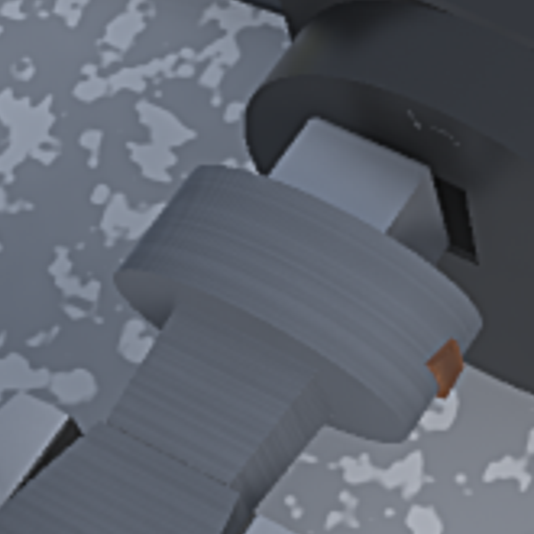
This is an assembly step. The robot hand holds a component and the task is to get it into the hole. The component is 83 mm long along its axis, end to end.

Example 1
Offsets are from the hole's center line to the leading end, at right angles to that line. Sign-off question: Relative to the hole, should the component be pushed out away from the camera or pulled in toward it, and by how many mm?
Out away from the camera, 10.1 mm
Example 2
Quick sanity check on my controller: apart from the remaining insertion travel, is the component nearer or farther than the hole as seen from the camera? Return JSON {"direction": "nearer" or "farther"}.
{"direction": "nearer"}
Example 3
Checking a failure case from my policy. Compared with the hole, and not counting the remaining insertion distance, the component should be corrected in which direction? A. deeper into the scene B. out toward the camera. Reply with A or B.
A
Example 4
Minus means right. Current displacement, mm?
5.2 mm
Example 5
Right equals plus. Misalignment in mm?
-5.2 mm
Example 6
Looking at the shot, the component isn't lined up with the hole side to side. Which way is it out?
Left
